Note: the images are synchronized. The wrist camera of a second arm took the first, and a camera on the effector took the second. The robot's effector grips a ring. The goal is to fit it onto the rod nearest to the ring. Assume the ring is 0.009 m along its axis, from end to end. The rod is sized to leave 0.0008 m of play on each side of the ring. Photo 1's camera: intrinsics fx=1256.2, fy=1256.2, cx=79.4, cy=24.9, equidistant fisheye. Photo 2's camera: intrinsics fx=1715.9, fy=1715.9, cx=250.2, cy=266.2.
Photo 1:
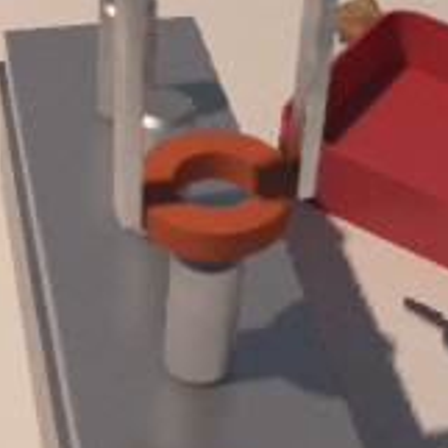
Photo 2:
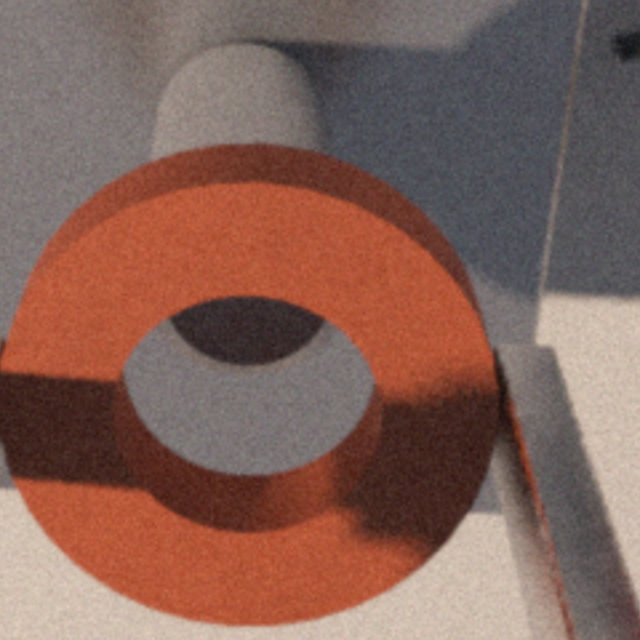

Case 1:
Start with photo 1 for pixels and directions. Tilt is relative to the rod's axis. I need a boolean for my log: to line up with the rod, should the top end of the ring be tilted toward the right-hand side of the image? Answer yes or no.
yes

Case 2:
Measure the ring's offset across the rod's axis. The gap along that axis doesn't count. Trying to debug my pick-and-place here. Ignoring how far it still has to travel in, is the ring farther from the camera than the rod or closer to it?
Closer
